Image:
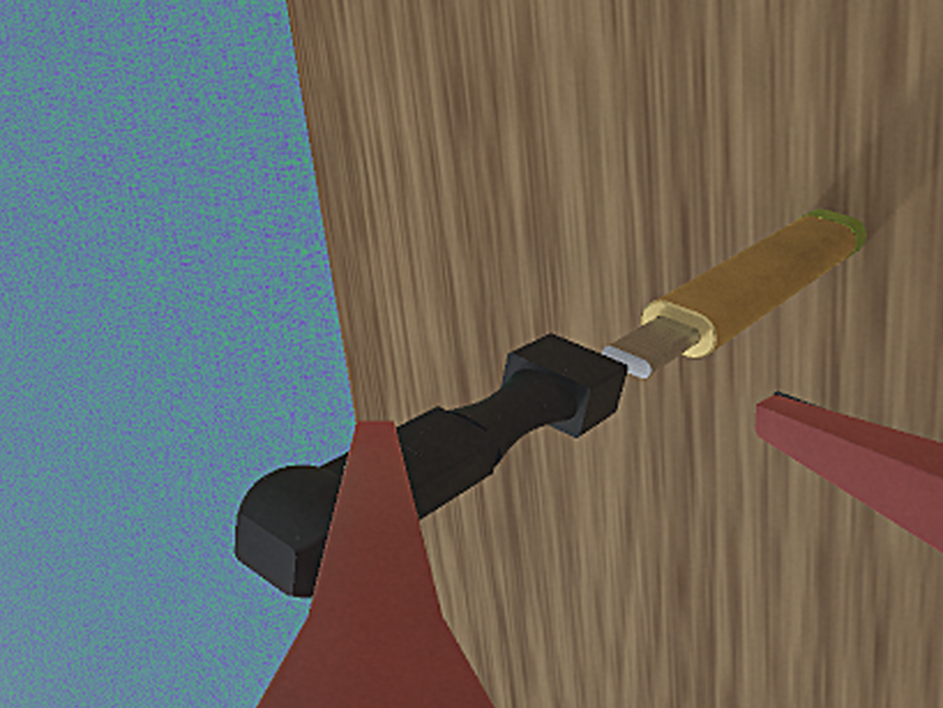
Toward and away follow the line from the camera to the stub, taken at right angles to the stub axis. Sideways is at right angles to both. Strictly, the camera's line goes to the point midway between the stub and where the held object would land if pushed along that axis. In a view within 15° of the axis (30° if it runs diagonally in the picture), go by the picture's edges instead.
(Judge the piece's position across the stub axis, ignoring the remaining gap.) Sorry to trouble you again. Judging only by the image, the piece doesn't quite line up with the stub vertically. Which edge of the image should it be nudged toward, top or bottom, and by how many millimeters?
Bottom, 3 mm

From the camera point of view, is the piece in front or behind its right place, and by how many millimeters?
Behind, 3 mm

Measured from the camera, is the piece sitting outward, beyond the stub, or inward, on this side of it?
Outward

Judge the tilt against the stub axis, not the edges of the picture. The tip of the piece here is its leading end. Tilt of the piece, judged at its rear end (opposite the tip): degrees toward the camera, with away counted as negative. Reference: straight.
4°

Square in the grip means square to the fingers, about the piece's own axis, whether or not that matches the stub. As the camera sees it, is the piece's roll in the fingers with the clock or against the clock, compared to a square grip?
with the clock

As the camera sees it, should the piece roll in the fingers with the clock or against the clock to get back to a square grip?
against the clock
